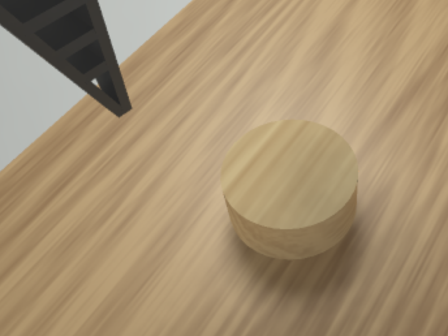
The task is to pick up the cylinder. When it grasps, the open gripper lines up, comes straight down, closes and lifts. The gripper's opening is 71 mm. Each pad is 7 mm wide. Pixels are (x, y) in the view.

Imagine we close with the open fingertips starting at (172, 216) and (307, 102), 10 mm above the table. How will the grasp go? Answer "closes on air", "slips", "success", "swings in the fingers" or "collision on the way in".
slips
